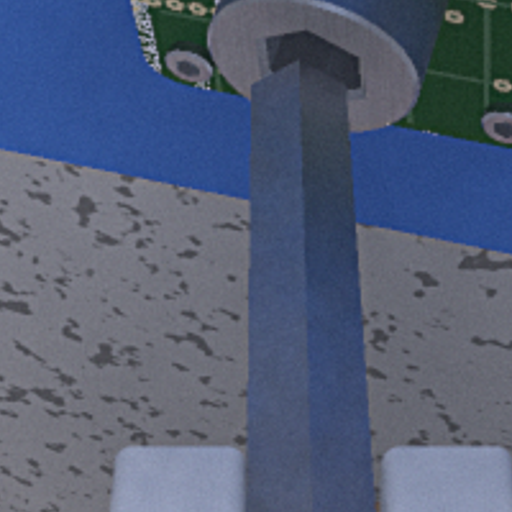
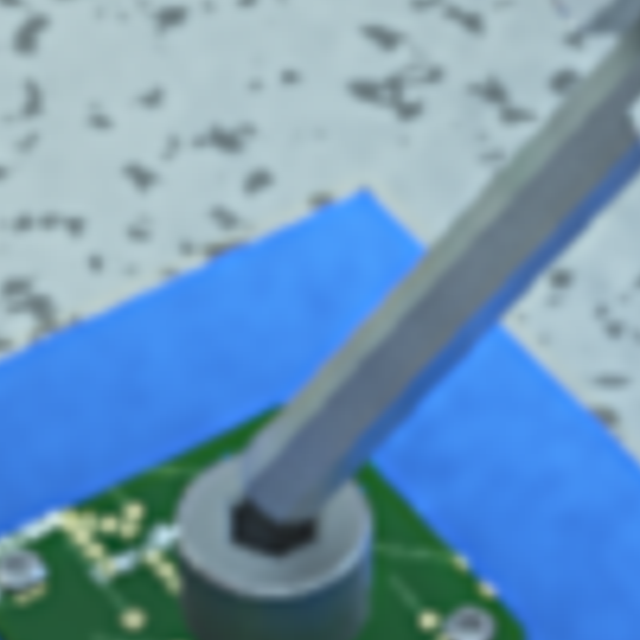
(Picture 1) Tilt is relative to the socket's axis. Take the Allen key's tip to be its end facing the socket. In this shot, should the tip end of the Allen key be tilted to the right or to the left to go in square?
It should be tilted to the right.

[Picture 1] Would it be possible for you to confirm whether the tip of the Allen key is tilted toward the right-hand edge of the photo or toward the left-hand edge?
It is tilted toward the left-hand edge.

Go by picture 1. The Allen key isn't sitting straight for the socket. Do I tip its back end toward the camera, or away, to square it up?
Away

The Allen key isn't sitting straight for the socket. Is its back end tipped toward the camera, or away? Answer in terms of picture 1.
Toward
